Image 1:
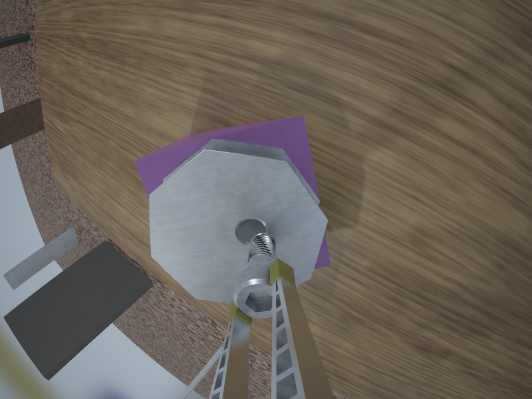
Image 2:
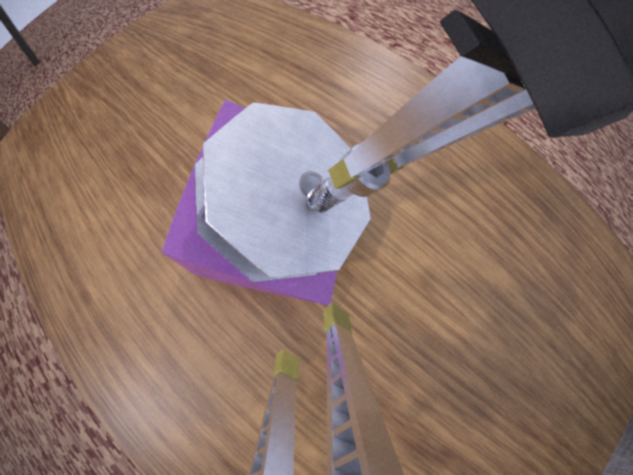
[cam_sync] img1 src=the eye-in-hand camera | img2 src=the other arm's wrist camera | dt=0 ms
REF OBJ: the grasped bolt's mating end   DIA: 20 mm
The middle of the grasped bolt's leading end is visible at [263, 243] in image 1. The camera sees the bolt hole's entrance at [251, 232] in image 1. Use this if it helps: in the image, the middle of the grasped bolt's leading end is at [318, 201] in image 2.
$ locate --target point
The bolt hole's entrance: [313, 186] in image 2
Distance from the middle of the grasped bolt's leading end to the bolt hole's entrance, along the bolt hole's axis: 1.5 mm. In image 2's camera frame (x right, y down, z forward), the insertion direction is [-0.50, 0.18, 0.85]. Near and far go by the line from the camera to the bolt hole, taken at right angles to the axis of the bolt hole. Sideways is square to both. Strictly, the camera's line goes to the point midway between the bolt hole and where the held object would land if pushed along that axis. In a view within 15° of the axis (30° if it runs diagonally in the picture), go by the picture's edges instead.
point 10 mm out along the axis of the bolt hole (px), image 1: [251, 238]
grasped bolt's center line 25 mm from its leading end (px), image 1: [262, 261]
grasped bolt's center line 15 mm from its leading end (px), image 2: [328, 194]
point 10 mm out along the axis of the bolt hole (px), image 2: [319, 181]
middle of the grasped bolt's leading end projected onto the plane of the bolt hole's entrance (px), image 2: [317, 201]
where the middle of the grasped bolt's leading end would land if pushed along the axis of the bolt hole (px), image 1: [263, 242]
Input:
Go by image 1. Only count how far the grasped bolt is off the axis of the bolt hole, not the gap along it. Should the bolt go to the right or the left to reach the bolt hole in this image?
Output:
The left
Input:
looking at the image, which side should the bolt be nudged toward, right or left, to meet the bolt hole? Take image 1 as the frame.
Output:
left
